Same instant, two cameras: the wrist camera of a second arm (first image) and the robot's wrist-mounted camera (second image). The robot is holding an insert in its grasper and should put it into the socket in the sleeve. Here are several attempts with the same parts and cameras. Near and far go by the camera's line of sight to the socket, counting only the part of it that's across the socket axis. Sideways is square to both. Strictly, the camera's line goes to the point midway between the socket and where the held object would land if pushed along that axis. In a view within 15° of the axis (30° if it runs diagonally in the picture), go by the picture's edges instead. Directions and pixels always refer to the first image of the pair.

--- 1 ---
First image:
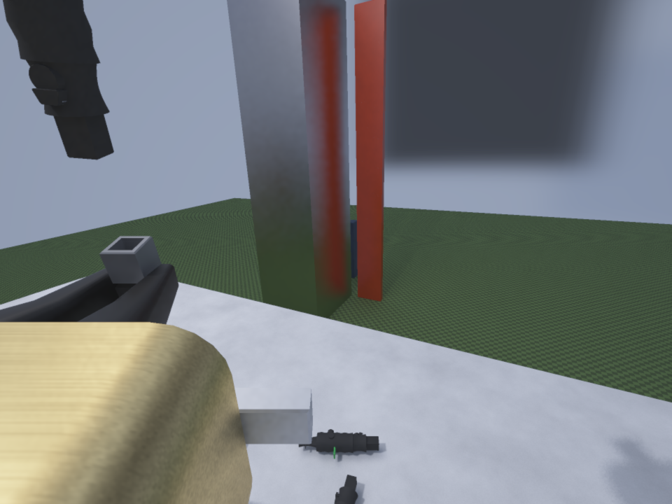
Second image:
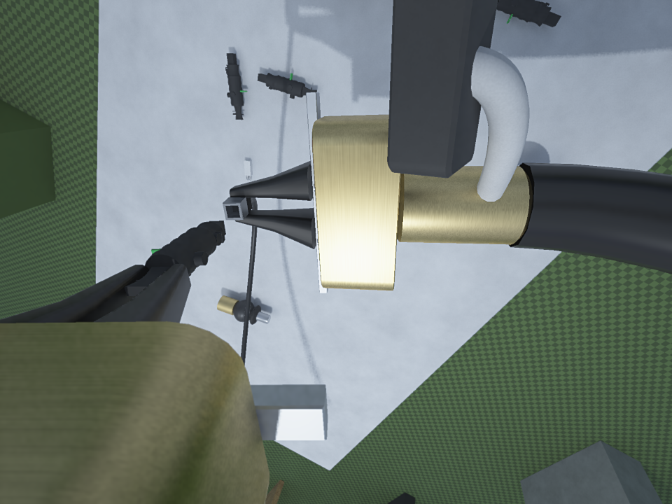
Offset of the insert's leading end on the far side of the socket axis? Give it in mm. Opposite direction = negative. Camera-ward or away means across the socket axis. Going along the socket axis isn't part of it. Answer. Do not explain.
-2.4
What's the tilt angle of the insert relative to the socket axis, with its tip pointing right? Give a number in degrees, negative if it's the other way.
-4.1
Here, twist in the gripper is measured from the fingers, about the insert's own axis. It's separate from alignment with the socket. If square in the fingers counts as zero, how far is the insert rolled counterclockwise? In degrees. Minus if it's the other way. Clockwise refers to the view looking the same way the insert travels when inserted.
0.0
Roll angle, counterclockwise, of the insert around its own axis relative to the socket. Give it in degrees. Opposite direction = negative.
0.0

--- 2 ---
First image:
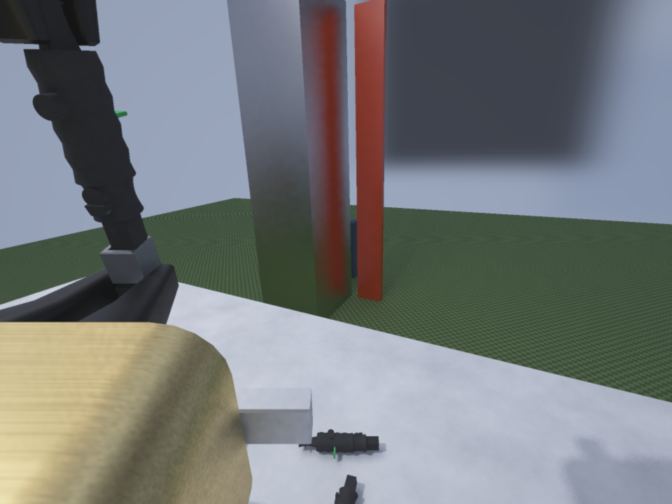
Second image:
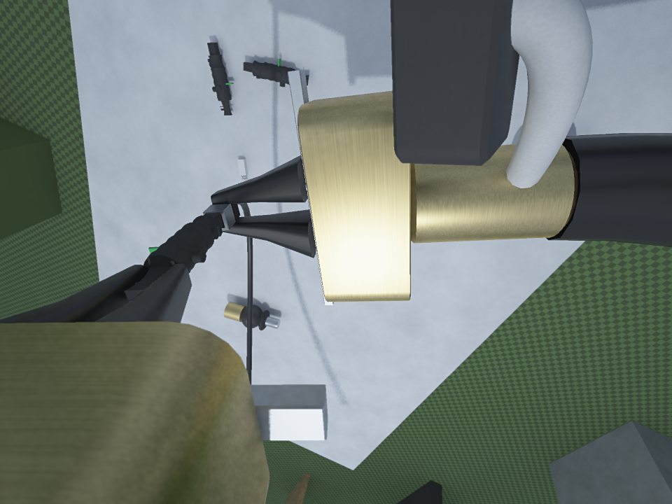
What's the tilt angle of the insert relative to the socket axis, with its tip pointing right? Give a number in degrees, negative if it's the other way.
-1.4
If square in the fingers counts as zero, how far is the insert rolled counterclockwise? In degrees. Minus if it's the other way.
+1.9
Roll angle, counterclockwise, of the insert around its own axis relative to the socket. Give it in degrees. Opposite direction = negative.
-2.5

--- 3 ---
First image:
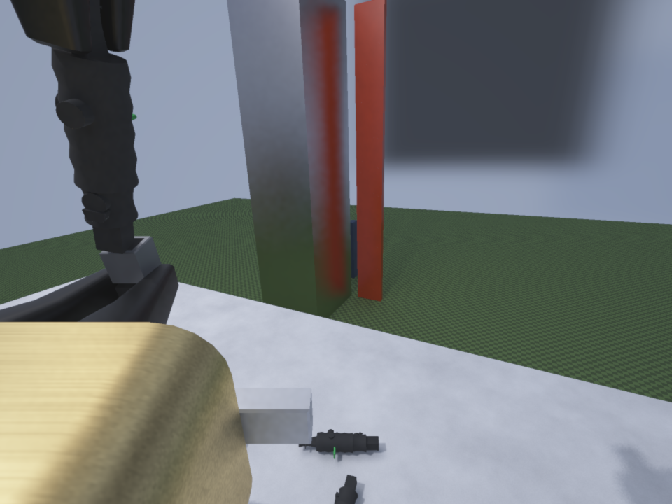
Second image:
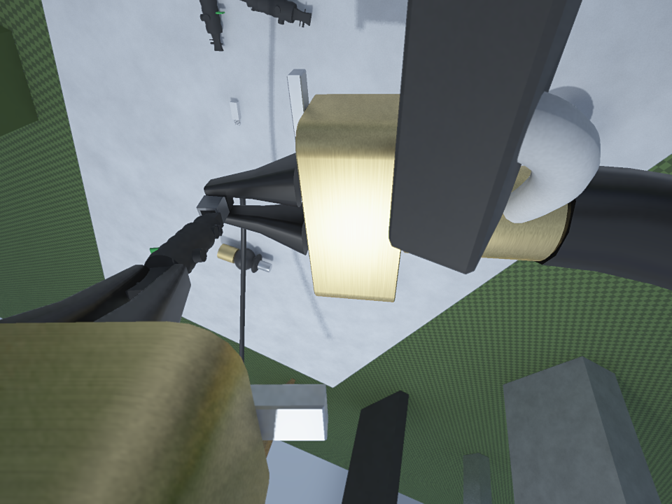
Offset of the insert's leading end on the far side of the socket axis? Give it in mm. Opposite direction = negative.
-1.9
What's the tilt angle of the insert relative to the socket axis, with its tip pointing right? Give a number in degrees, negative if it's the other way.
-10.9
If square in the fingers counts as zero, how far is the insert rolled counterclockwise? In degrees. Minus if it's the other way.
+3.3
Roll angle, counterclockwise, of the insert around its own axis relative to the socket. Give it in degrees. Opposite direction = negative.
+3.3

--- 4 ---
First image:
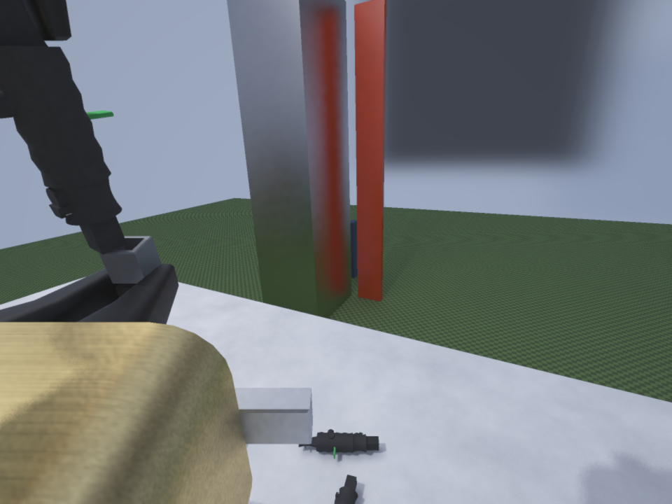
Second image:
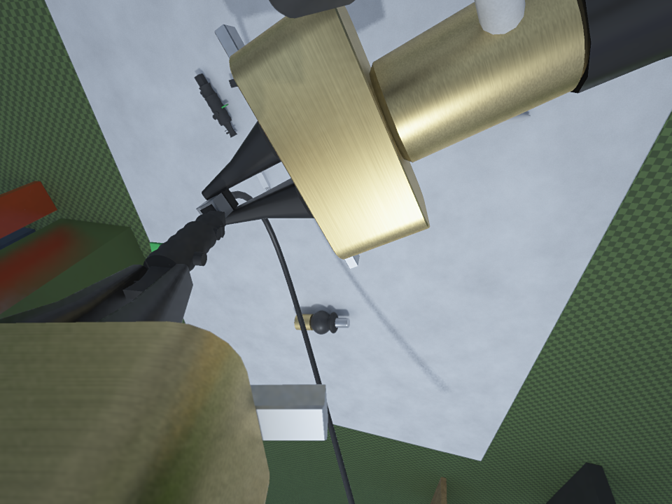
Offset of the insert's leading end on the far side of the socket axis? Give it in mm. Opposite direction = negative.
-0.1
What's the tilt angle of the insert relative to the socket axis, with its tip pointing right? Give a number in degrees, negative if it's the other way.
0.0
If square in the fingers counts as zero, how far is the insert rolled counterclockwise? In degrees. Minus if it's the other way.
-6.5
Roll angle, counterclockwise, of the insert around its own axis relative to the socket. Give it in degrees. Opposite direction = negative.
-32.0

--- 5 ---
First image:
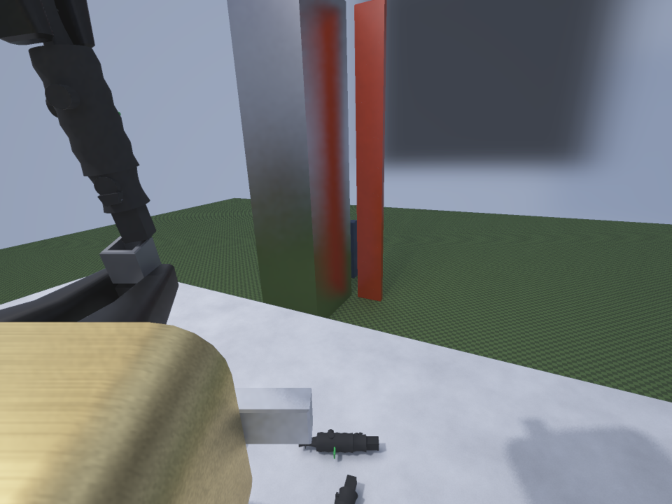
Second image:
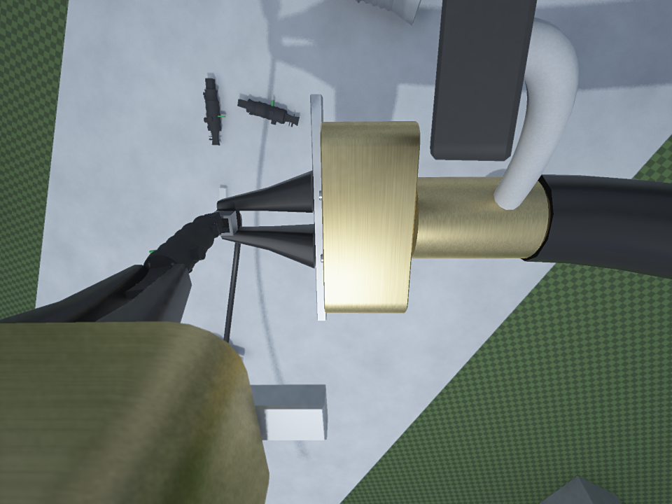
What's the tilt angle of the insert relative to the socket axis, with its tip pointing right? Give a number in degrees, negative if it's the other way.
+2.1
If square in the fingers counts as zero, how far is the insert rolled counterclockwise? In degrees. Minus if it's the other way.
+8.5
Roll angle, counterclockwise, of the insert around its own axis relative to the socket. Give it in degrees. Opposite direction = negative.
+10.2

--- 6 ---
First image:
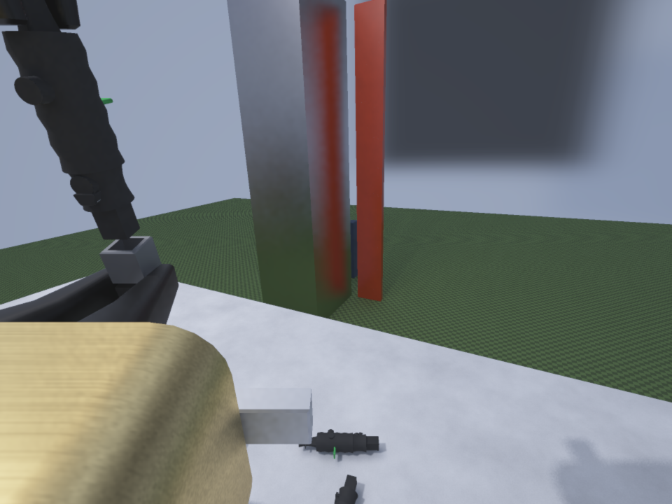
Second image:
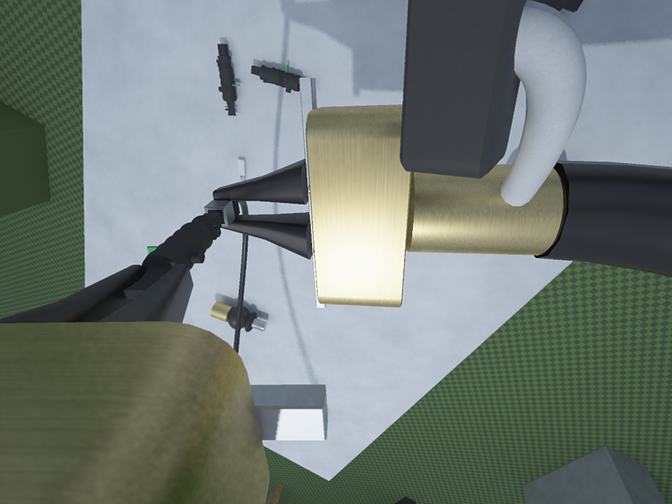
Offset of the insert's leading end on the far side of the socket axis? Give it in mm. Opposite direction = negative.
0.0
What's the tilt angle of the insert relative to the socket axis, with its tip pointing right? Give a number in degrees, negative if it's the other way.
0.0
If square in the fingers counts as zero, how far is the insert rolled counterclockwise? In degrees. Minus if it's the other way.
0.0
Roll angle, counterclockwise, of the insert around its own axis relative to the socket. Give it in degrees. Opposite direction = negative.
0.0
